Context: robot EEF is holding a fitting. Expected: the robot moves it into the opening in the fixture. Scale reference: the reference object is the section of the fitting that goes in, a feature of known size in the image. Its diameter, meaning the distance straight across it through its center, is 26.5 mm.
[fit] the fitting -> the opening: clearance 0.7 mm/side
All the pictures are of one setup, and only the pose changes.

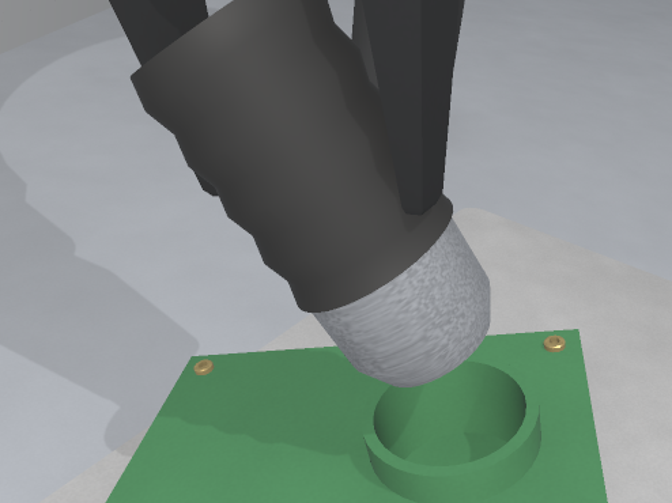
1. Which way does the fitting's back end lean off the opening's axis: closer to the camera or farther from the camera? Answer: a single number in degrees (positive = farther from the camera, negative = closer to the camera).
+5.2
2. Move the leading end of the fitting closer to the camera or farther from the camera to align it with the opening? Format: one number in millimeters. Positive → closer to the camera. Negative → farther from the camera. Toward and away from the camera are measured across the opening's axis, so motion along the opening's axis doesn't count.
-0.1
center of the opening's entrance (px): (448, 408)
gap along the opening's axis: 15.1 mm

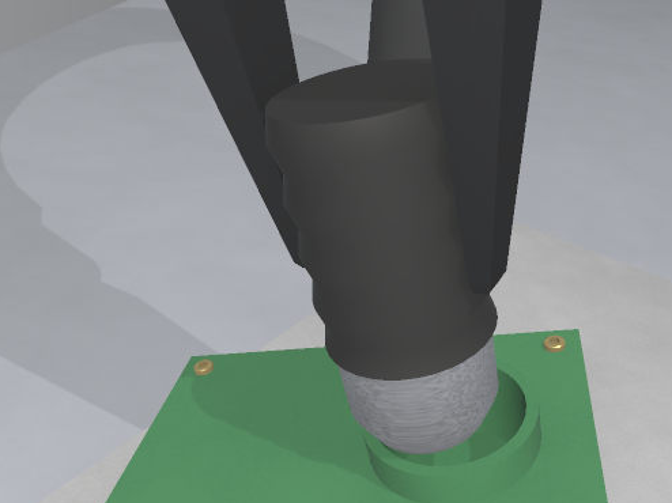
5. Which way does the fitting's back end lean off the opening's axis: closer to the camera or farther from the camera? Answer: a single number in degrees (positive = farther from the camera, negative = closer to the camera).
0.0
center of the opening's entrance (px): (448, 408)
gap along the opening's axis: 0.1 mm

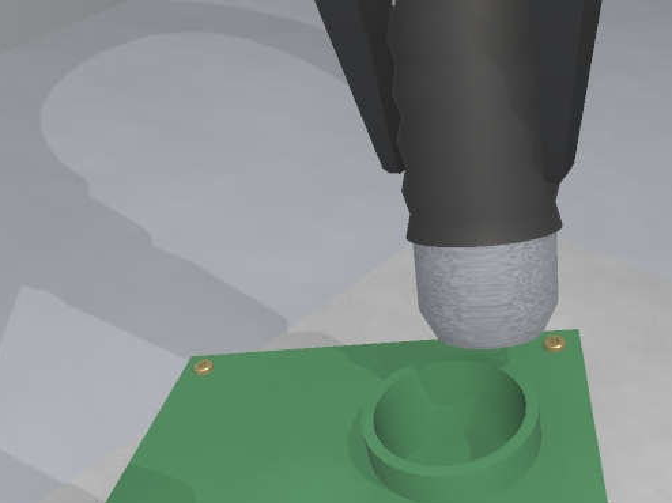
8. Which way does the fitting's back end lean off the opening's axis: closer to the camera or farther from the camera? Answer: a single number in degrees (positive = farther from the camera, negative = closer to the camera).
+16.2
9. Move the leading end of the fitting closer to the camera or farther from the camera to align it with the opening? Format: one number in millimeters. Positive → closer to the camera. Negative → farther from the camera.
+15.1
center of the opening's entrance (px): (448, 408)
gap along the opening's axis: 5.2 mm

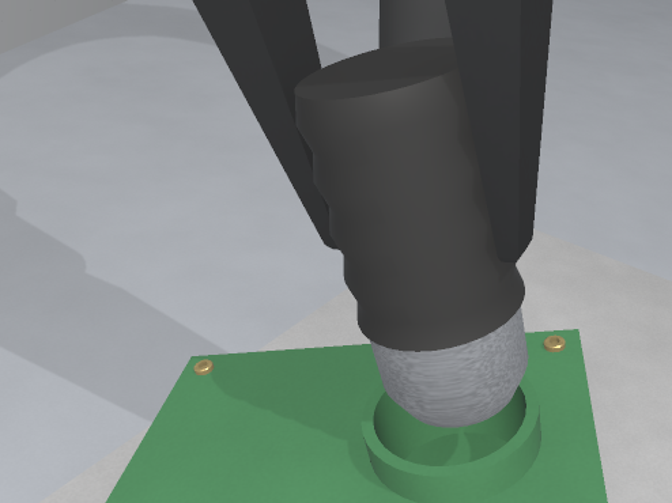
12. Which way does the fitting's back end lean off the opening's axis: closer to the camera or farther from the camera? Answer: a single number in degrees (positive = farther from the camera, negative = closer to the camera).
+1.1
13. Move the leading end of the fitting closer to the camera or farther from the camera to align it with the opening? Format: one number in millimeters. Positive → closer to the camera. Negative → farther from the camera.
+3.8
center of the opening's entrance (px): (448, 408)
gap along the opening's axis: 1.2 mm

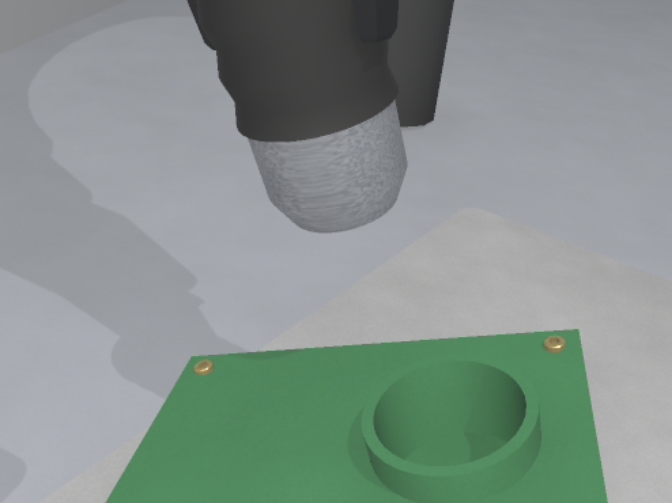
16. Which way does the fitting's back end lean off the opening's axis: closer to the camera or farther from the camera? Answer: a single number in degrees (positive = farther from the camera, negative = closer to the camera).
-4.7
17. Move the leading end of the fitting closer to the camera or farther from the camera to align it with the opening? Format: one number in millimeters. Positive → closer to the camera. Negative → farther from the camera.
+29.1
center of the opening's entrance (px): (448, 408)
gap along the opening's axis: 30.5 mm

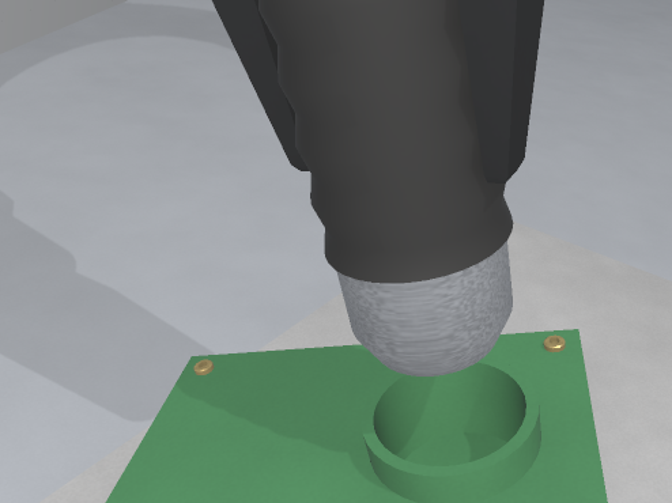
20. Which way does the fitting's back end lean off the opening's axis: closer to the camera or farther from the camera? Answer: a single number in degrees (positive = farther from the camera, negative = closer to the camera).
0.0
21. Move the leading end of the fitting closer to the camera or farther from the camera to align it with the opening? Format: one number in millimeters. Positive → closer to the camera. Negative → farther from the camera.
0.0
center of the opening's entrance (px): (448, 408)
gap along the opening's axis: 16.3 mm

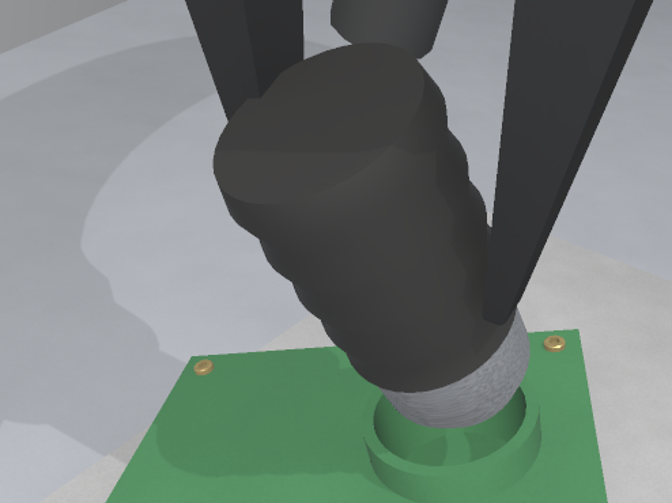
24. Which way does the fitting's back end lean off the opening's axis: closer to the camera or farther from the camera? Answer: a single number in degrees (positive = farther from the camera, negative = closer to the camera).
-17.4
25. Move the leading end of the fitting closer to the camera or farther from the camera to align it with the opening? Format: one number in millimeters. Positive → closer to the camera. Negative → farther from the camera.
+1.8
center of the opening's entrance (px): (448, 408)
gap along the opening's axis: 5.8 mm

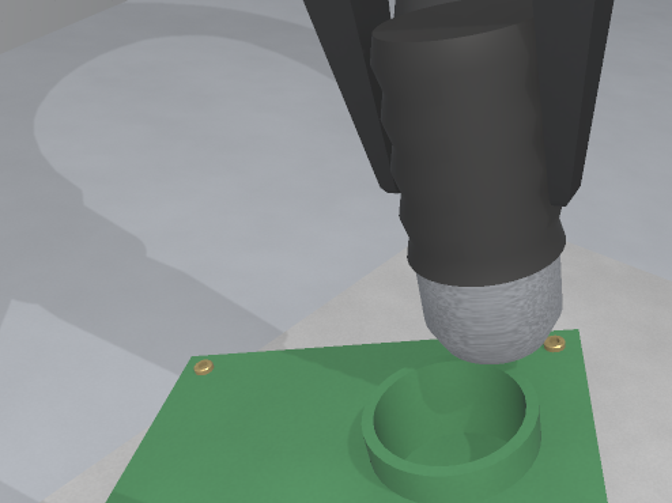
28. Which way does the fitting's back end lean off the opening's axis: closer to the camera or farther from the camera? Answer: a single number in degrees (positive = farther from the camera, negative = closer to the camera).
0.0
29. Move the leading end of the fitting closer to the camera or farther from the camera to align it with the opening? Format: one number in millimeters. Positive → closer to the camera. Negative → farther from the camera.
+17.0
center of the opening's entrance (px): (448, 408)
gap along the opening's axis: 3.4 mm
